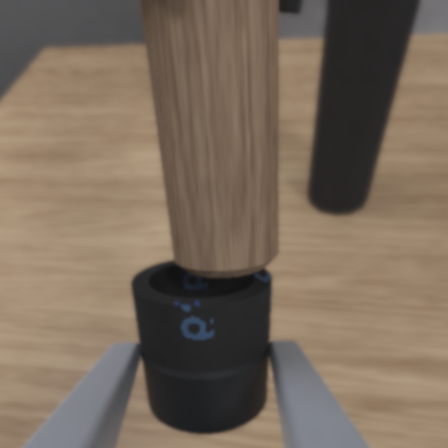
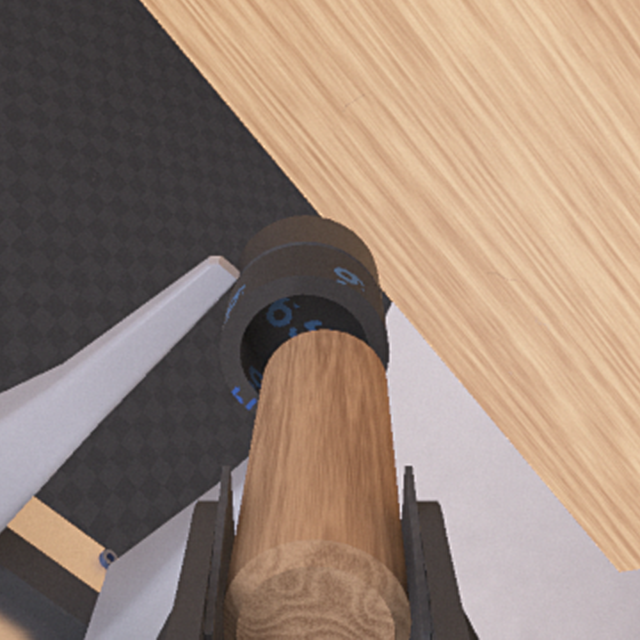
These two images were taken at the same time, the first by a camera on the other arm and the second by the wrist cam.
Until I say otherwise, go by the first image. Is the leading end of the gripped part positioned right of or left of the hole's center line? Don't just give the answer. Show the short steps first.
Leading end at (226, 263), hole at (202, 277)
Gap along the axis ≈ 3.2 mm
Pushed straight in, it lands at (226, 277)
Its miss has a component of 24.7 px right
Scale that way ≈ 4.55 px/mm
Offset = 24.7 / 4.55 = 5.4 mm
So: right
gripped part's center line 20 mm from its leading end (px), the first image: (219, 160)
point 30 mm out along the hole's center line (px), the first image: (194, 119)
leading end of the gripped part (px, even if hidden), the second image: (325, 382)
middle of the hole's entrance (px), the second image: (304, 354)
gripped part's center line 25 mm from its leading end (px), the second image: (322, 459)
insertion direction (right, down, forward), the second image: [0.00, -0.29, 0.96]
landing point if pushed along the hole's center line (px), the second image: (325, 373)
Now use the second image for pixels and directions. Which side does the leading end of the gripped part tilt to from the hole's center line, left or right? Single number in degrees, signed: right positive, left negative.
1
